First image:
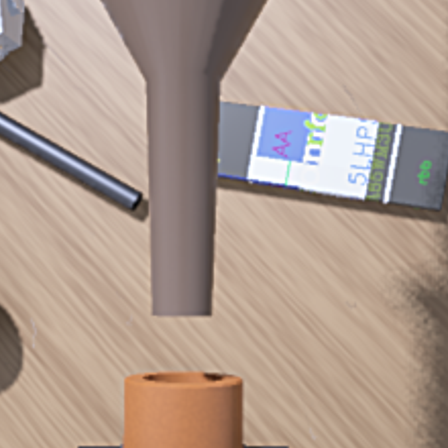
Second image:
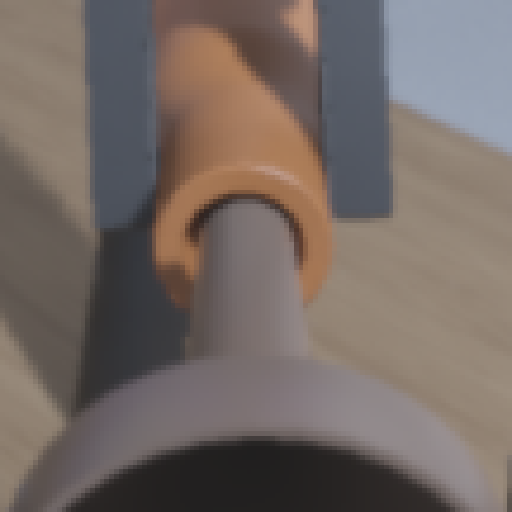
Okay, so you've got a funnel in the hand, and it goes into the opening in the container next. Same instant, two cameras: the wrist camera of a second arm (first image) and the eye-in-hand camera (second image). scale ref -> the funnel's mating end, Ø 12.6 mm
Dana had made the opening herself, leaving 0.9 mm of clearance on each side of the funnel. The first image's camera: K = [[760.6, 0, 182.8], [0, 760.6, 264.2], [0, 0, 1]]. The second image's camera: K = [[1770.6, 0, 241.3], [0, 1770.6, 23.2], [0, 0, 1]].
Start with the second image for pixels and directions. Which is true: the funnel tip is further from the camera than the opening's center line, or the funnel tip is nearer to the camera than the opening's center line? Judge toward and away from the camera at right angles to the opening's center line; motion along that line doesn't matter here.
nearer
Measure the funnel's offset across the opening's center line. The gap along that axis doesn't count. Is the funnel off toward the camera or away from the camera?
toward the camera
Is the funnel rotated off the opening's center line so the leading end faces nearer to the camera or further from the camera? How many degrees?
0 degrees
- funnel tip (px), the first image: x=181, y=315
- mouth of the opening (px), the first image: x=183, y=377
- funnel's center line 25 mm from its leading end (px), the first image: x=182, y=166
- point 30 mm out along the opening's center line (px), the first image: x=184, y=205
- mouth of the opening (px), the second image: x=243, y=249
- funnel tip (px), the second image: x=245, y=244
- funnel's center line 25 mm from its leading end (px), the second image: x=248, y=352
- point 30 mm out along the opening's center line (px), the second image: x=246, y=375
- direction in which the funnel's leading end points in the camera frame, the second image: [-0.01, -0.29, 0.96]
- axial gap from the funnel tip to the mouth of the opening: 11 mm
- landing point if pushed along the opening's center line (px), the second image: x=244, y=205
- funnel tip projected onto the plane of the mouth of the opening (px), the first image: x=181, y=381
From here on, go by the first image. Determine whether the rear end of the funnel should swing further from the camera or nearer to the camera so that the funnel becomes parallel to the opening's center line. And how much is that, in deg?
0 degrees
